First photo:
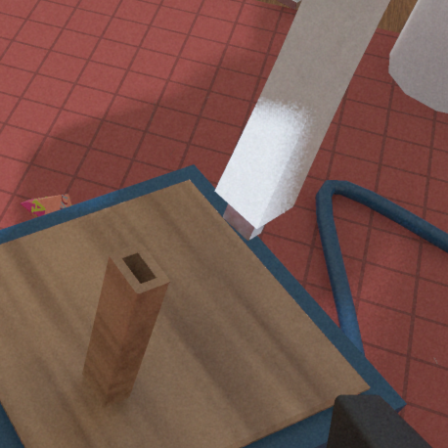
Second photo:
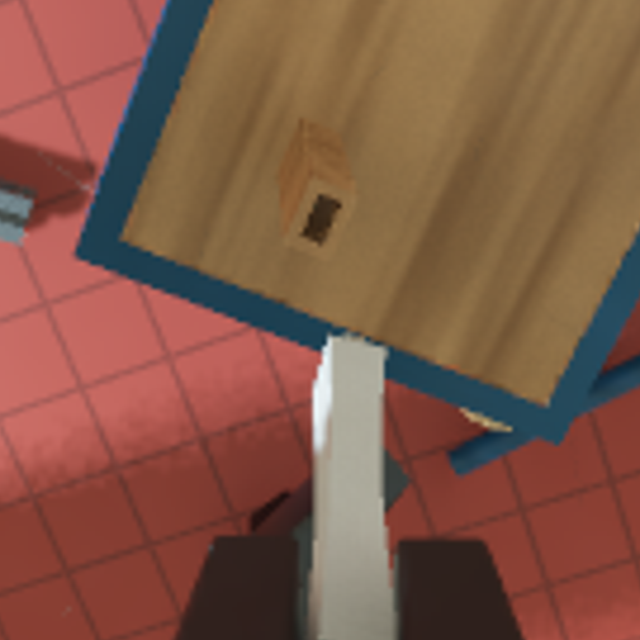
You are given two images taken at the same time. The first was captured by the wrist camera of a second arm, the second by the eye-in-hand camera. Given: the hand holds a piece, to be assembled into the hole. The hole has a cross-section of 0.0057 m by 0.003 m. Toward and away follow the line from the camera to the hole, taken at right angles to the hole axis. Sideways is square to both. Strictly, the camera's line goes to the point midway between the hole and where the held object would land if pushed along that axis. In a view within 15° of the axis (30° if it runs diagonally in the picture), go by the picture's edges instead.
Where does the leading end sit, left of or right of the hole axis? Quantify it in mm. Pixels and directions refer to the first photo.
12 mm right
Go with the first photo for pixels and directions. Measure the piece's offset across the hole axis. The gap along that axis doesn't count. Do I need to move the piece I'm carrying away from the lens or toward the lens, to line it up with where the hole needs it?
I need to move it away from the lens.
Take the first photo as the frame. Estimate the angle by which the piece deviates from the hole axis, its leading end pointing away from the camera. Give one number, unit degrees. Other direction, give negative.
4
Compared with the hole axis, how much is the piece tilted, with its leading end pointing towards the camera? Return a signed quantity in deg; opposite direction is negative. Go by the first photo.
-4
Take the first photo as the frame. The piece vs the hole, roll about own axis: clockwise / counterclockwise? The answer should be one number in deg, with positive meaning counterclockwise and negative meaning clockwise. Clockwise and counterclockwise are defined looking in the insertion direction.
9
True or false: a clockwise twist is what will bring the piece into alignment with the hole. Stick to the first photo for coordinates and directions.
True
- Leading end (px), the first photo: [241, 225]
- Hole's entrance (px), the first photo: [139, 267]
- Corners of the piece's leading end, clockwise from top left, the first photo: [222, 217], [234, 210], [260, 234], [248, 241]
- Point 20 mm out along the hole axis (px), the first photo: [166, 173]
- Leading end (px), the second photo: [348, 354]
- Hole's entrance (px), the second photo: [320, 219]
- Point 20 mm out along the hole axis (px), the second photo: [329, 266]
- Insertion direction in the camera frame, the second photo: [0.04, -0.38, 0.92]
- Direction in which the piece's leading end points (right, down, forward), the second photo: [0.10, -0.42, 0.90]
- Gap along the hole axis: 16 mm
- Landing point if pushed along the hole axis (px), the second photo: [340, 310]
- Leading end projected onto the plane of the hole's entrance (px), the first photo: [209, 297]
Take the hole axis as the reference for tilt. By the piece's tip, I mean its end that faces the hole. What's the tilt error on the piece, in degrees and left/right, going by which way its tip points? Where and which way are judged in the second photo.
4° right
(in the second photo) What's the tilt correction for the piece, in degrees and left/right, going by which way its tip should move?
4° left
